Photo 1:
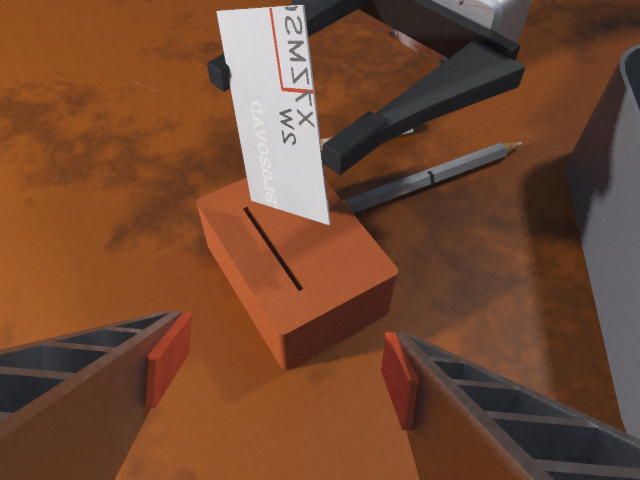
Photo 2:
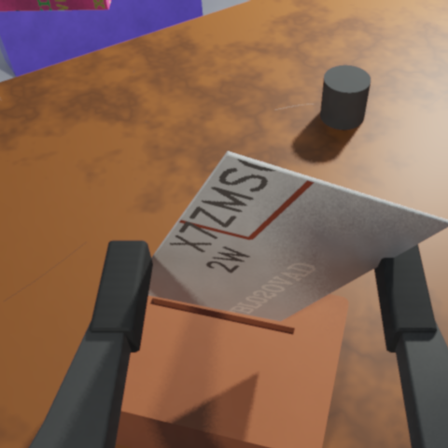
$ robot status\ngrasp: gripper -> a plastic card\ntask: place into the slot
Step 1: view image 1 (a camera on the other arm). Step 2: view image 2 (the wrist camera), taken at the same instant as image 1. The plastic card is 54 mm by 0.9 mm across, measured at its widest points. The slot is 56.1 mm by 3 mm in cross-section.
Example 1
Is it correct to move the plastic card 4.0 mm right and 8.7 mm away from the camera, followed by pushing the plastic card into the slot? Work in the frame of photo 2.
No. Swing the plastic card's top 22° left and 20° away from the camera, pivoting on its tip. Twist it 14° clockwise, as seen from its top. Then make that move, and slide it straight in.

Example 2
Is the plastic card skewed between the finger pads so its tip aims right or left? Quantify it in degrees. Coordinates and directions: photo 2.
25° left
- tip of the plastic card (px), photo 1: (288, 211)
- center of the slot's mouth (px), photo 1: (271, 246)
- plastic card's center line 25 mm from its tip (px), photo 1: (280, 159)
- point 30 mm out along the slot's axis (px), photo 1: (267, 206)
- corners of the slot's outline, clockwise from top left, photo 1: (242, 208), (247, 206), (304, 288), (298, 291)
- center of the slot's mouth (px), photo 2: (221, 315)
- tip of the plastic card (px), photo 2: (208, 306)
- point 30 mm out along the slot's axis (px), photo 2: (215, 267)
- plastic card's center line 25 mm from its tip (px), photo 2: (236, 283)
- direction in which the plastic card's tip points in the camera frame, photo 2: [-0.42, 0.33, 0.84]
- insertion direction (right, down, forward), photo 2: [0.00, 0.61, 0.79]
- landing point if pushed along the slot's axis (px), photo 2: (212, 337)
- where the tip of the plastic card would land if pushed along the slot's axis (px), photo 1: (289, 238)

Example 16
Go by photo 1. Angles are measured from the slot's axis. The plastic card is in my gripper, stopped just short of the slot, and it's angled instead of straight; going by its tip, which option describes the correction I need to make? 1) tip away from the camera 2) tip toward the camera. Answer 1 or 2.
1

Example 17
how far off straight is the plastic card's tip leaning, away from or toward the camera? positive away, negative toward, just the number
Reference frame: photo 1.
-29°
